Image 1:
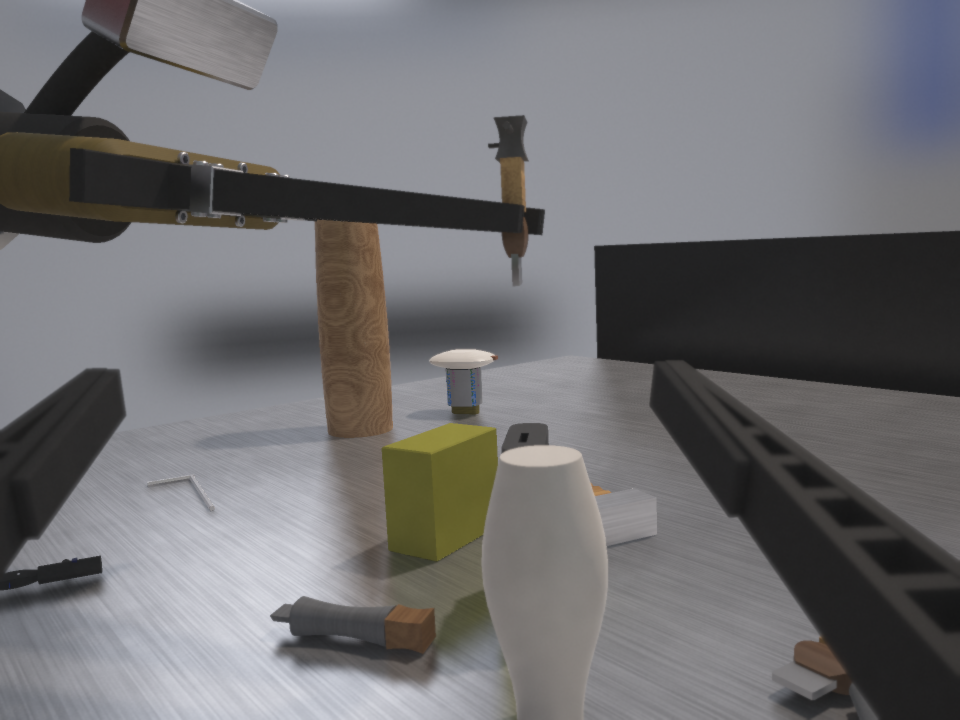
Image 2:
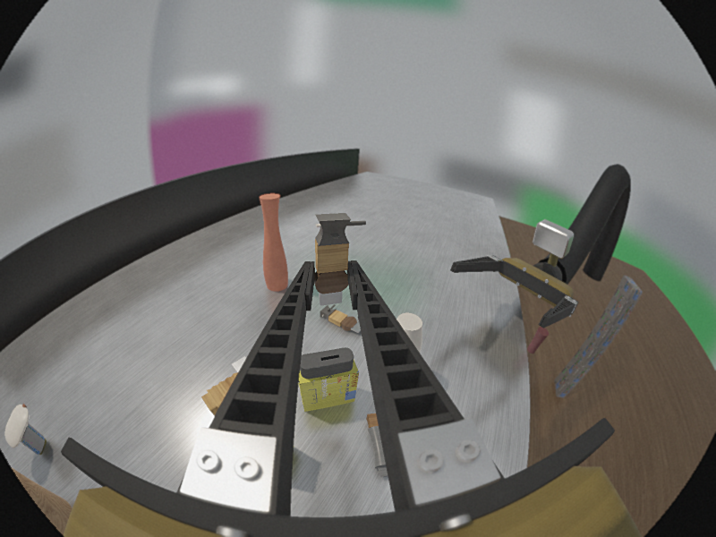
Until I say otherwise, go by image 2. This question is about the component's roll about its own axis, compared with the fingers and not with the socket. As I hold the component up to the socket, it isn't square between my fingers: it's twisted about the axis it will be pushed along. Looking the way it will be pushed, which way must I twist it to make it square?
Clockwise
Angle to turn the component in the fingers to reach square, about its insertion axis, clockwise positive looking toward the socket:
+13°
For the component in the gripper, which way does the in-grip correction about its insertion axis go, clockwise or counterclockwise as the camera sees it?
clockwise
